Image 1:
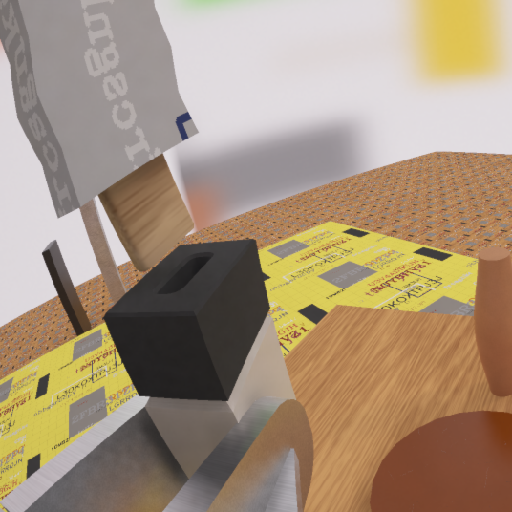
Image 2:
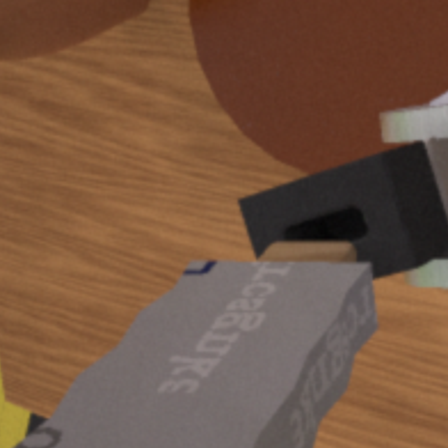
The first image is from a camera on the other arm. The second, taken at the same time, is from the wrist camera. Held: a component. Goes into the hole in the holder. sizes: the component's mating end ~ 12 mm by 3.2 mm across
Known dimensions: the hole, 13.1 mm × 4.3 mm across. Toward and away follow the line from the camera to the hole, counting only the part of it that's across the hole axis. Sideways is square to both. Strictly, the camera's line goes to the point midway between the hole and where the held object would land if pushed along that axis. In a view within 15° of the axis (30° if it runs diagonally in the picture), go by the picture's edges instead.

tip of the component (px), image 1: [167, 248]
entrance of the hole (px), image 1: [184, 271]
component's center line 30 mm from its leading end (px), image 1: [89, 51]
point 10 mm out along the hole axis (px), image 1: [169, 204]
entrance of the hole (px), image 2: [322, 233]
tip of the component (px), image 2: [313, 253]
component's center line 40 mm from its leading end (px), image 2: [189, 420]
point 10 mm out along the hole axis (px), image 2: [283, 249]
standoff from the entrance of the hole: 4 mm
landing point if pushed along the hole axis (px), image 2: [327, 247]
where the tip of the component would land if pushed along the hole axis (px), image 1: [173, 272]
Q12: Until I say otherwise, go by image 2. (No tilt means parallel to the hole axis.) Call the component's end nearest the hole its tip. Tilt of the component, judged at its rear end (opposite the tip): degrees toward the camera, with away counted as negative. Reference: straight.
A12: 6°
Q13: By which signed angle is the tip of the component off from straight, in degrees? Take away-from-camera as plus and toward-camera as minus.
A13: +6°
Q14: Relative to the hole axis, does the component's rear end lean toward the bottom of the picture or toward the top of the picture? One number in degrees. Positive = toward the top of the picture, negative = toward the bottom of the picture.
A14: -13
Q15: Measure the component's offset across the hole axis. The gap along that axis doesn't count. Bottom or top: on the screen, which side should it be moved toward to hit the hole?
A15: top
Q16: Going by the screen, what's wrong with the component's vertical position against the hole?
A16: It's low
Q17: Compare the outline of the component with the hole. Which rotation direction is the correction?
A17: Counterclockwise
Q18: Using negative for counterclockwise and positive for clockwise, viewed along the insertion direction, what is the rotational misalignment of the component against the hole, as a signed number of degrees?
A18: +17°
